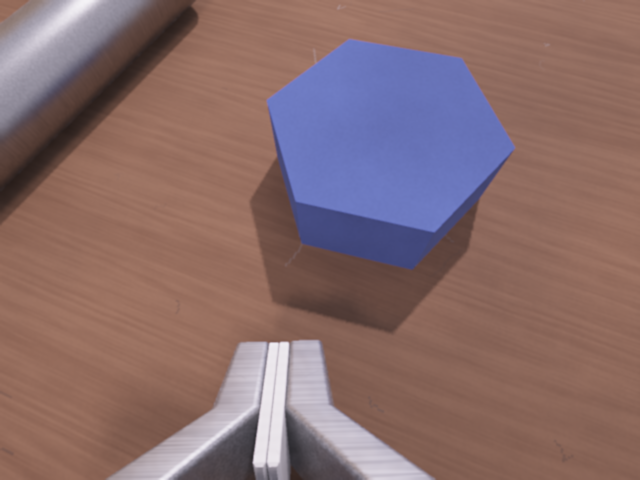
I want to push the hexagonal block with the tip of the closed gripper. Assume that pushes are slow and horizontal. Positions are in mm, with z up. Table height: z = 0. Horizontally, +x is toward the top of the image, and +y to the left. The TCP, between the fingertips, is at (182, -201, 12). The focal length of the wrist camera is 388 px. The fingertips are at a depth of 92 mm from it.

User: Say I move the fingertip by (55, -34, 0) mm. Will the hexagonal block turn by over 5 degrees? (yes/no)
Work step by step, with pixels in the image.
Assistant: The push goes from (282, 373) to (405, 177).
In the image, it goes mostly up.
The center of mass is at (380, 152).
The push's line passes right of the center of mass.
Pushing up, right of the center of mass, turns it counterclockwise.
Answer: yes
